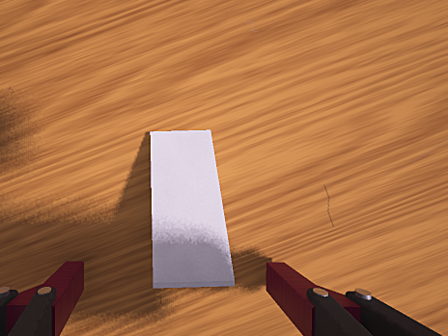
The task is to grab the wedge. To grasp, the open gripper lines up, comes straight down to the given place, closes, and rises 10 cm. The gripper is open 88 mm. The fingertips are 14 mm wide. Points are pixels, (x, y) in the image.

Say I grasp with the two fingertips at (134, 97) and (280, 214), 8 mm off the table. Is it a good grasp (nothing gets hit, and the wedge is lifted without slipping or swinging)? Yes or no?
No
